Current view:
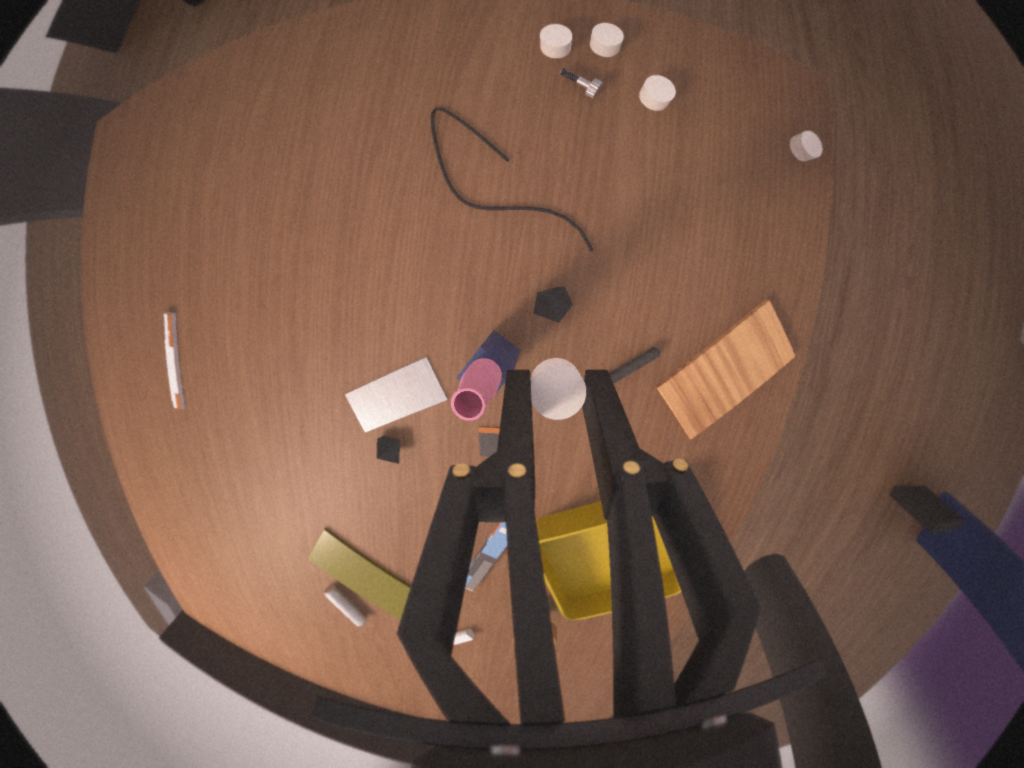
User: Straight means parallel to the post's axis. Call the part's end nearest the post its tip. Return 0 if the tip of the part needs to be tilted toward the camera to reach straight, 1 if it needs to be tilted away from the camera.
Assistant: 0
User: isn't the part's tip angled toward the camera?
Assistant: no
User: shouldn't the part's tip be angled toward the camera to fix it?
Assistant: yes
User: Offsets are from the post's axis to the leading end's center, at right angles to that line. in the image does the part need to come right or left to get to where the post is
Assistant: left
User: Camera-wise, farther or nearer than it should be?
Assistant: Nearer
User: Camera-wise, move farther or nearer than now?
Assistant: Farther
